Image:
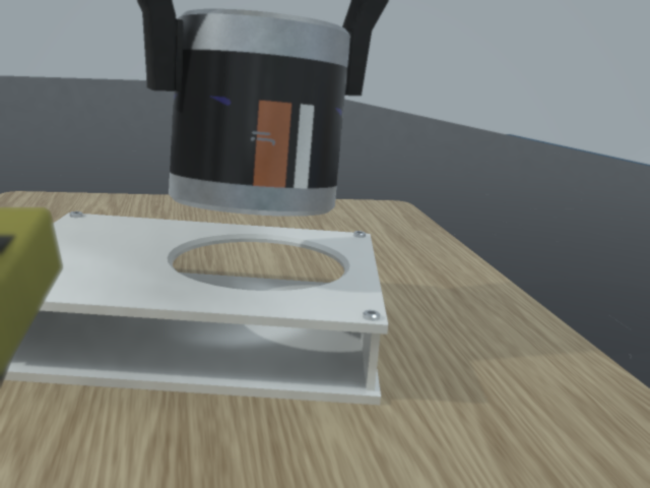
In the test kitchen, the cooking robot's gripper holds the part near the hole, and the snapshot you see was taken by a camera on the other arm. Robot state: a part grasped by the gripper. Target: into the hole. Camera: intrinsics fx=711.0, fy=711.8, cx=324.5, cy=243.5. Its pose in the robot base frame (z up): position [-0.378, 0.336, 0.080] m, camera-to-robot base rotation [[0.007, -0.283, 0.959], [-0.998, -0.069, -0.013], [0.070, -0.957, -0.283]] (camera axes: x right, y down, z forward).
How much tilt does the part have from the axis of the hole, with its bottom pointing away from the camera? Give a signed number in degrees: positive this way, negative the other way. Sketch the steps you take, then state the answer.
If it were straight, the part would be seen about 76° from end-on
It's seen about 83° from end-on
Its top leans 83 - 76 = 7° away from the camera, so its bottom points towards the camera
Answer: -7
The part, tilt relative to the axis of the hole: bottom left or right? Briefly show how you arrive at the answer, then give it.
Bottom at (252, 204)
50 mm back along its center line: (261, 76)
If it were straight, that would be at (257, 76)
The difference has a component of 3.5 px right
At about 2.62 px/mm, that's 3.5 / 2.62 = 1.3 mm
Its top leans asin(1.3 / 50) = 1° that way, so its bottom points left
Answer: left
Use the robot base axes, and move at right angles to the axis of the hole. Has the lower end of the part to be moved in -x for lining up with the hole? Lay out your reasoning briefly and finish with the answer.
Move right ≈ 4.0 mm, along [0.09, -1.00, 0.00]
Move away from the camera ≈ 9.6 mm, along [1.00, 0.09, 0.00]
x: 4.0 × 0.09 + 9.6 × 1.0 = 10.0 mm
Answer: no
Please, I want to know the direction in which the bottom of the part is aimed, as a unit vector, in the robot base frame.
[-0.12, 0.02, -0.99]
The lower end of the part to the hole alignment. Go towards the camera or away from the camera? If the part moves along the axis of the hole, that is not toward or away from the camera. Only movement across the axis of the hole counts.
away
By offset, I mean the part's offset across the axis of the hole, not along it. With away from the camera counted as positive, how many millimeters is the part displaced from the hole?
-9.6 mm
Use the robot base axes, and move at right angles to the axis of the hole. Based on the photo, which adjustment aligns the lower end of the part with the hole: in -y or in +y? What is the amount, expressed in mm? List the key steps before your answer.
Move right ≈ 4.0 mm, along [0.09, -1.00, 0.00]
Move away from the camera ≈ 9.6 mm, along [1.00, 0.09, 0.00]
y: 4.0 × -1.0 + 9.6 × 0.09 = -3.1 mm
Answer: -y, 3.1 mm
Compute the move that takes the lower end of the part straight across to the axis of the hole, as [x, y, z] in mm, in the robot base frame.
[10.0, -3.1, 0.0]
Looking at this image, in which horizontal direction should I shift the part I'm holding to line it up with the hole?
To the right.
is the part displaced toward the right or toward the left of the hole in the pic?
toward the left
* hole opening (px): (259, 259)
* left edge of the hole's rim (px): (172, 255)
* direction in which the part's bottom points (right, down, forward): [-0.09, 0.98, 0.17]
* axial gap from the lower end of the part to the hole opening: 26.0 mm
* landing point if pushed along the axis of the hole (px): (249, 265)
